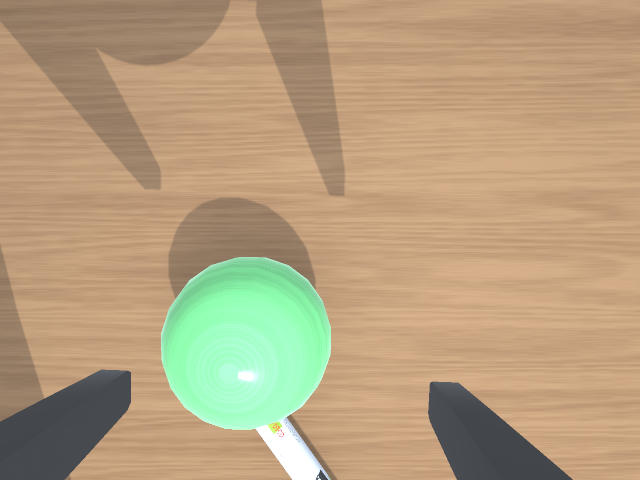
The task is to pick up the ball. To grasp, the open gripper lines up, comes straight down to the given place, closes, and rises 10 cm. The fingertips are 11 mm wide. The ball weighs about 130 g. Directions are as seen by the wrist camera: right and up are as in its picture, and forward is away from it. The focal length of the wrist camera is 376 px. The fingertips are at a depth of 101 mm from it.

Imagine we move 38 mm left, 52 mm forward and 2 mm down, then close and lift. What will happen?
A finger hits the ball on the way in.
